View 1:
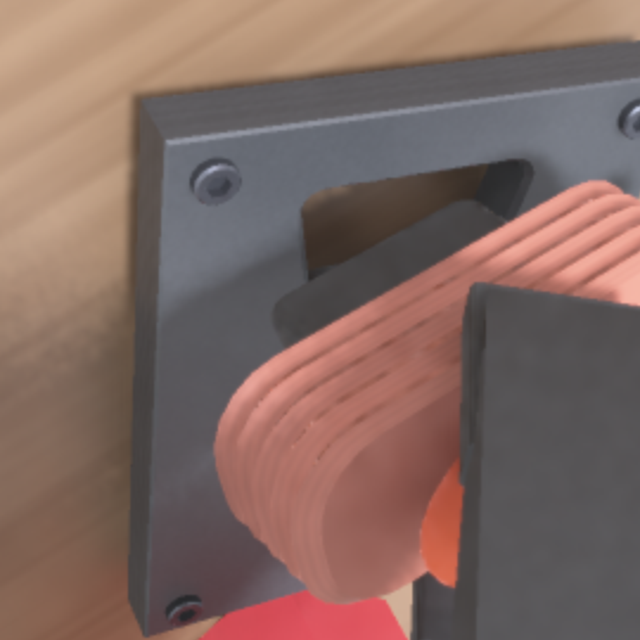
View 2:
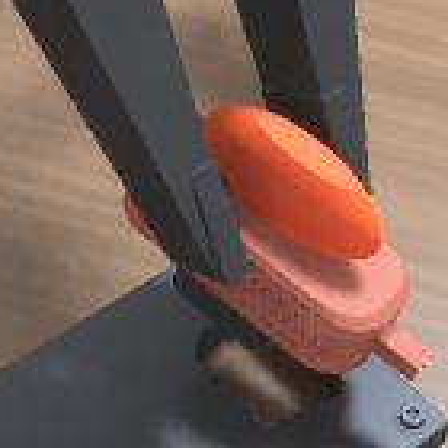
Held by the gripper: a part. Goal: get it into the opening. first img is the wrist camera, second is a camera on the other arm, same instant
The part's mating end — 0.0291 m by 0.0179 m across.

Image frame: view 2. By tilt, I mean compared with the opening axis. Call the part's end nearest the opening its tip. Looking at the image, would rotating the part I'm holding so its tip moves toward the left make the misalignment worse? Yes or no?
Yes
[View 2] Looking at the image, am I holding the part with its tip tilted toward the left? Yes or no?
Yes
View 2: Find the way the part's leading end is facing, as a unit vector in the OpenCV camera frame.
[-0.32, 0.62, 0.72]
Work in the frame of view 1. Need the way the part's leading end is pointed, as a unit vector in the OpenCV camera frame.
[-0.65, -0.49, 0.58]
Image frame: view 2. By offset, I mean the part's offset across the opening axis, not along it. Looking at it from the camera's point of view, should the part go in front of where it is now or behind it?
front
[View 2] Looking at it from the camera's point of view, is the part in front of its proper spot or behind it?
behind
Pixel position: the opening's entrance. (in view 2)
(262, 361)
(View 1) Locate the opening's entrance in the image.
(412, 239)
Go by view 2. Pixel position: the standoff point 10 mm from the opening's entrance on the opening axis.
(264, 332)
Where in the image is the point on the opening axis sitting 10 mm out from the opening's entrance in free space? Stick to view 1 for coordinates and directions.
(448, 291)
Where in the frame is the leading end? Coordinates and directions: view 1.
(382, 305)
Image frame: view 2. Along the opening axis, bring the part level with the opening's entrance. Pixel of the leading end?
(236, 331)
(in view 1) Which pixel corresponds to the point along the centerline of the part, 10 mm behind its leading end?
(434, 345)
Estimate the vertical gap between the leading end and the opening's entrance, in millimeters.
10.9 mm
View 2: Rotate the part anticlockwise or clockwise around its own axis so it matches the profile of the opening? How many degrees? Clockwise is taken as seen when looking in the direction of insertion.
Clockwise, 12.7°
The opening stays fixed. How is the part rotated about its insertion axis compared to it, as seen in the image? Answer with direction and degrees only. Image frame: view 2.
counterclockwise 12.7 degrees
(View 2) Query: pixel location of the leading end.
(237, 298)
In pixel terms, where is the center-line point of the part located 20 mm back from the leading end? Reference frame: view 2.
(266, 236)
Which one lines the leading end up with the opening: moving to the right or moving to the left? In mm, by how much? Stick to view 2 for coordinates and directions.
Right, 5.6 mm
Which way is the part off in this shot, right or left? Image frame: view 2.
It's off to the left.
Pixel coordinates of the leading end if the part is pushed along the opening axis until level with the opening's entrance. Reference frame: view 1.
(343, 246)
